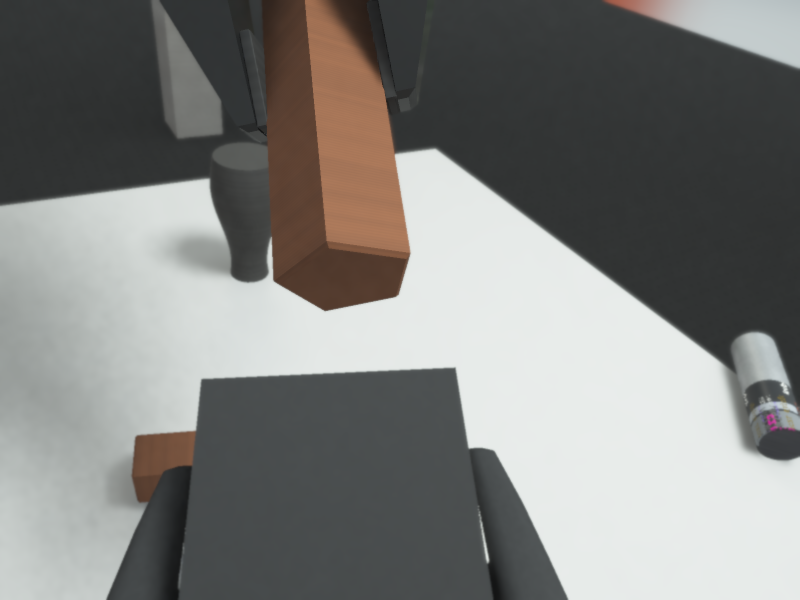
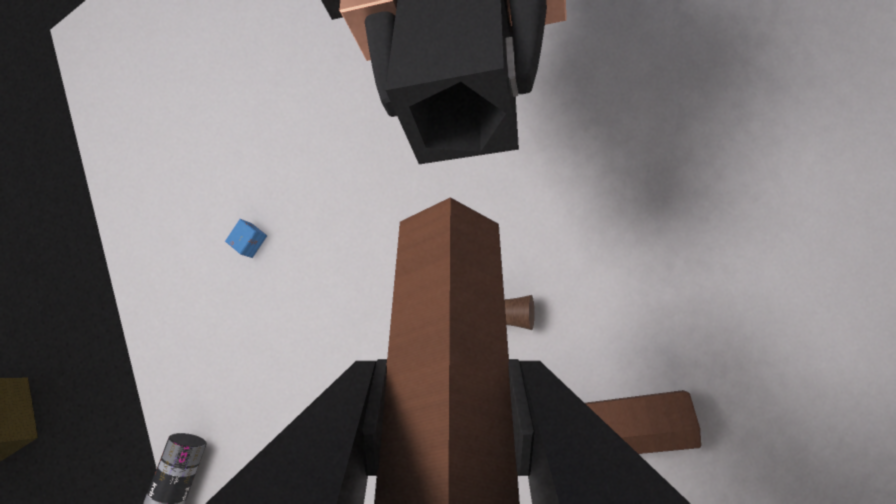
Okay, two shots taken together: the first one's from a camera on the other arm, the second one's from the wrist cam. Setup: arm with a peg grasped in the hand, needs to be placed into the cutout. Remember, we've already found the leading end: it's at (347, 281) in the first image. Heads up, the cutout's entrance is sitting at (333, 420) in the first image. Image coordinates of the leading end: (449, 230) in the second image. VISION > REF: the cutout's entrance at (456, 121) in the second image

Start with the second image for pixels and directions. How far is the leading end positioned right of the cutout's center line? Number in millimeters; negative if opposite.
-1.1
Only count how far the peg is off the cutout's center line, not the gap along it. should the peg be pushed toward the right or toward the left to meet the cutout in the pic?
toward the right
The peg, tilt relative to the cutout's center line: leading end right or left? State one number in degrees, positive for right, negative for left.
-1
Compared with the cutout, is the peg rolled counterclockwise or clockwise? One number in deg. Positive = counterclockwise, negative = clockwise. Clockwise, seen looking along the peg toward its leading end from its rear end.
3
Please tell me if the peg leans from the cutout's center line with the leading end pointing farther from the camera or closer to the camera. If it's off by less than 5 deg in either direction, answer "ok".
farther
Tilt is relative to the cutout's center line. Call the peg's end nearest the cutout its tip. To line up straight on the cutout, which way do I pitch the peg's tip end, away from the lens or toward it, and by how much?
Toward the lens, 7°
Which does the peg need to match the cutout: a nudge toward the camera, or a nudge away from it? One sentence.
It needs a nudge toward the camera.
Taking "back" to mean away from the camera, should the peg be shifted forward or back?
forward
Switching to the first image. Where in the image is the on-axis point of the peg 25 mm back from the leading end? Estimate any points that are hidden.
(335, 170)
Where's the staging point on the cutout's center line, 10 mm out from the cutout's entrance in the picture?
(331, 356)
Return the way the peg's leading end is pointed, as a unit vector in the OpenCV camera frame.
[0.13, 0.88, -0.45]
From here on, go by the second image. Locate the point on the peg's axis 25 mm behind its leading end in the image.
(448, 316)
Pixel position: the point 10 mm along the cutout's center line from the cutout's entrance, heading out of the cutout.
(455, 149)
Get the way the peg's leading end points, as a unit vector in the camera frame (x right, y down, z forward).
[0.01, -0.78, 0.62]
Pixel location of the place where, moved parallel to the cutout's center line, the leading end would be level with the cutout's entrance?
(451, 144)
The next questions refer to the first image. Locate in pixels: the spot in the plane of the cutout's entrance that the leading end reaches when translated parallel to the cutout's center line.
(355, 440)
